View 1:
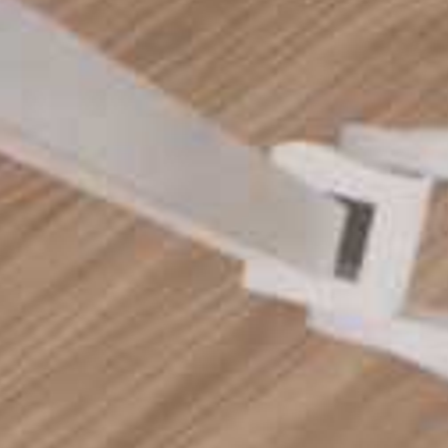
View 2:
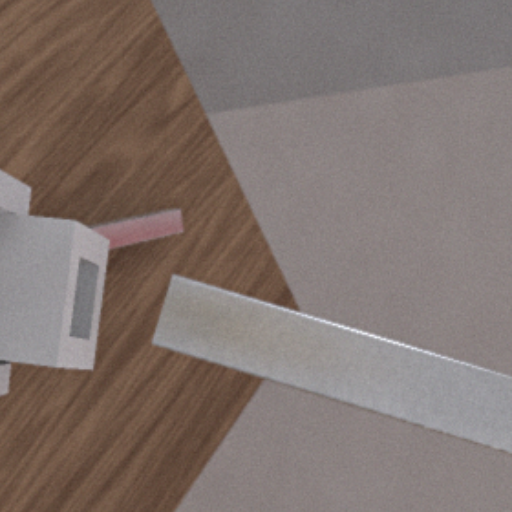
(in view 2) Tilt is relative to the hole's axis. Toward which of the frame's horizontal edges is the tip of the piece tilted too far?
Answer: Toward the top edge
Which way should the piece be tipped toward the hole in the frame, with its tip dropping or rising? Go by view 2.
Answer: dropping
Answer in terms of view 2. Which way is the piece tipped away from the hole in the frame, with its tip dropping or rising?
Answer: rising
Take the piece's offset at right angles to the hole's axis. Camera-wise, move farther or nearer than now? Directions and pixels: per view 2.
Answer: Nearer
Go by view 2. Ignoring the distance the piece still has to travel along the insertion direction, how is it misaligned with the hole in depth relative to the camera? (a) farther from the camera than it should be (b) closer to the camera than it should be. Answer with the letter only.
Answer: a
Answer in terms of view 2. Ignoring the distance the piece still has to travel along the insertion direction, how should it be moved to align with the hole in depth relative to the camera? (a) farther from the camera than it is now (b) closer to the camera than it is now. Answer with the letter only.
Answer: b
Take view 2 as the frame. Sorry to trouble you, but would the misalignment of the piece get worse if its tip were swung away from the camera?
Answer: No
